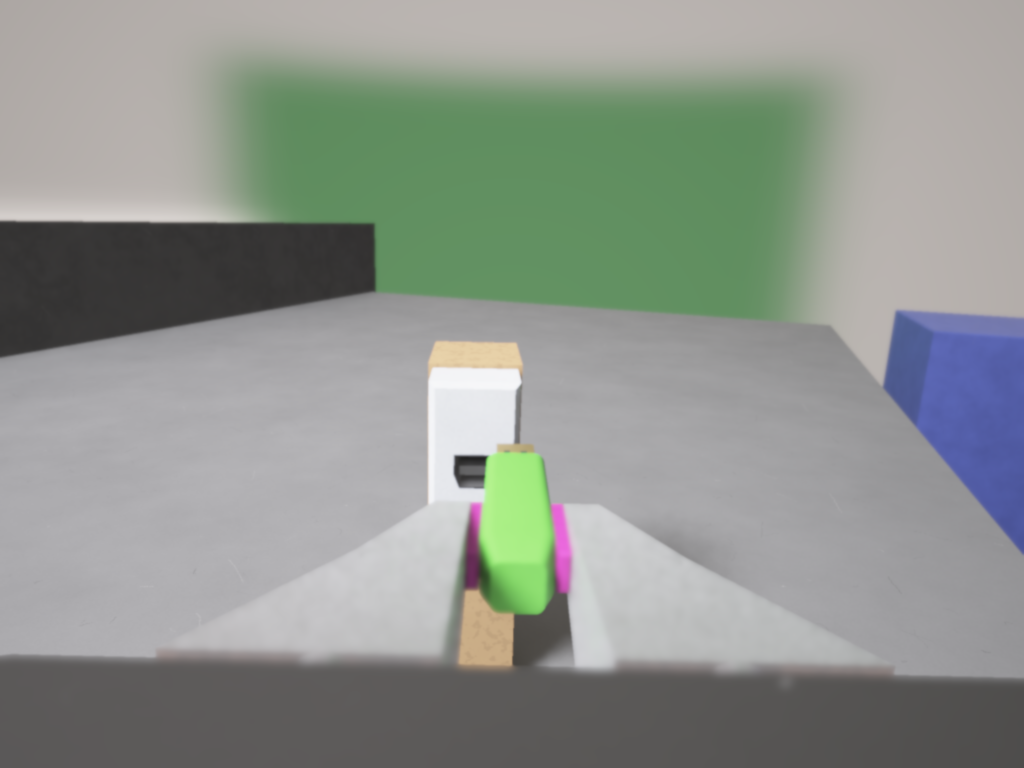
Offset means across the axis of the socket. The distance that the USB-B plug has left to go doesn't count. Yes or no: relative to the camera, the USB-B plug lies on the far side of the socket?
No

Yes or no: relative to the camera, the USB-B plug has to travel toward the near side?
No

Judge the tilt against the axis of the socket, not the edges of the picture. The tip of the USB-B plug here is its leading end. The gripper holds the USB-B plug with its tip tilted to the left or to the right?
The tip is tilted to the right.

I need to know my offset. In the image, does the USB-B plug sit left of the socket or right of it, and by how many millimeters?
Right of it, 9.6 mm
